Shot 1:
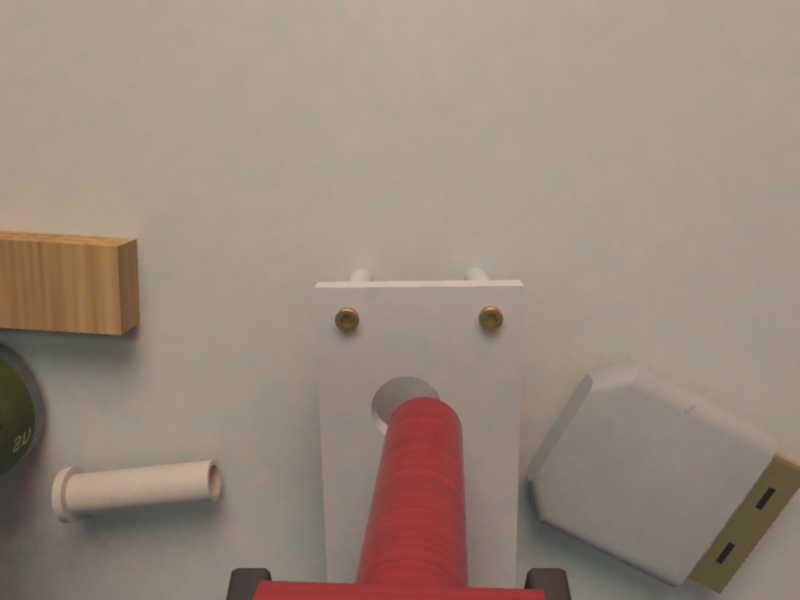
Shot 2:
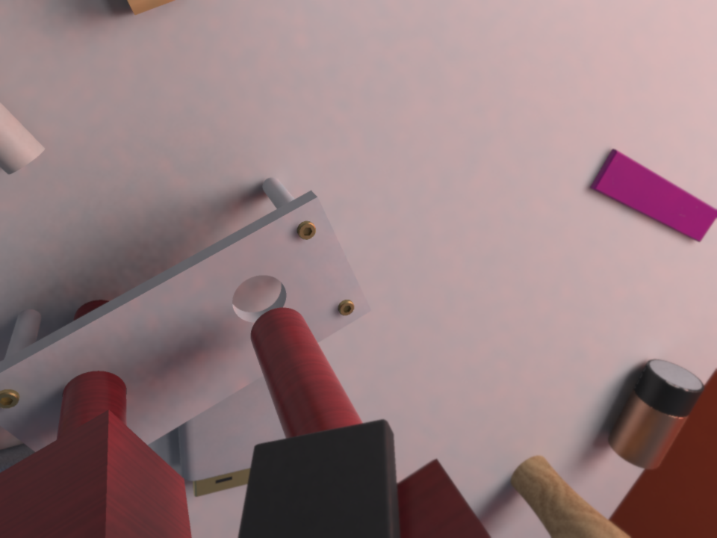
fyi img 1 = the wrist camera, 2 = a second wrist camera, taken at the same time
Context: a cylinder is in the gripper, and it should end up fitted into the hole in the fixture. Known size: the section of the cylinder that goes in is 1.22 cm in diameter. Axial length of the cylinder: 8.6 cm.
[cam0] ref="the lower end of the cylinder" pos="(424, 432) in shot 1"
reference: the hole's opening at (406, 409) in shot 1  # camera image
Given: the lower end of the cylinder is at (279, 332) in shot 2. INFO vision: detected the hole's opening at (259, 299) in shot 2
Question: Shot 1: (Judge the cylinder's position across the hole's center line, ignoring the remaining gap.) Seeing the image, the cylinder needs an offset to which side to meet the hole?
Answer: The left
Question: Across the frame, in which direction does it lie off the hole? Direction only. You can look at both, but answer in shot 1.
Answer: right
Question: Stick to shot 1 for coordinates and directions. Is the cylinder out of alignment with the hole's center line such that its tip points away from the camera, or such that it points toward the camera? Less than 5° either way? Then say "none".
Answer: none
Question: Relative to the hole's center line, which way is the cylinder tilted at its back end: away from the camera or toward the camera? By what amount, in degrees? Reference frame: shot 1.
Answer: 0°
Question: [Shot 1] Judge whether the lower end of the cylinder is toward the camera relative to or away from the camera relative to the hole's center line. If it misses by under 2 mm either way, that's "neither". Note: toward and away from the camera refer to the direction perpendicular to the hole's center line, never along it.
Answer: neither
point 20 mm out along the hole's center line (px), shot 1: (404, 462)
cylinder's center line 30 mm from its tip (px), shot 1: (415, 537)
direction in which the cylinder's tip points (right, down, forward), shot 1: [0.07, -0.24, 0.97]
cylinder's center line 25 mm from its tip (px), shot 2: (313, 407)
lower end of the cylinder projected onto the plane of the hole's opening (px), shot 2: (267, 308)
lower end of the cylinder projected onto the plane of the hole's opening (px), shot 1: (424, 407)
